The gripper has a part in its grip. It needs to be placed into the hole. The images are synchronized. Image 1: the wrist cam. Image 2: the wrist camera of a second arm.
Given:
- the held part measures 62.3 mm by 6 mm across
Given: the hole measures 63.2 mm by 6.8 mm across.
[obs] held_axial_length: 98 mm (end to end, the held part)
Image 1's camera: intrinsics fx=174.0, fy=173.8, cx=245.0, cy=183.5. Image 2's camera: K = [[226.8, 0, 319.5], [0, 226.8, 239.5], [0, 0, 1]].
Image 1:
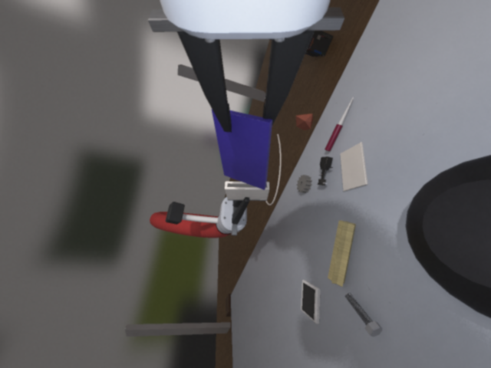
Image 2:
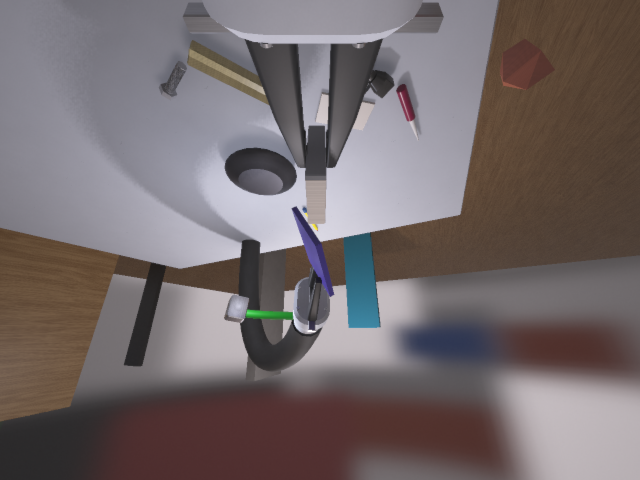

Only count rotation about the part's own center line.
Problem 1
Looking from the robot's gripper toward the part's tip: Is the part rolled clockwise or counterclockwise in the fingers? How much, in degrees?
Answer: clockwise, 26°

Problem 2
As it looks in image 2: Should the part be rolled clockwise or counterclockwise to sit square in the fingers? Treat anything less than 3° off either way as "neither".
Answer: clockwise

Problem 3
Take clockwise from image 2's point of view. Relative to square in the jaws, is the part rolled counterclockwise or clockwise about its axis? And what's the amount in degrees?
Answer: counterclockwise, 26°
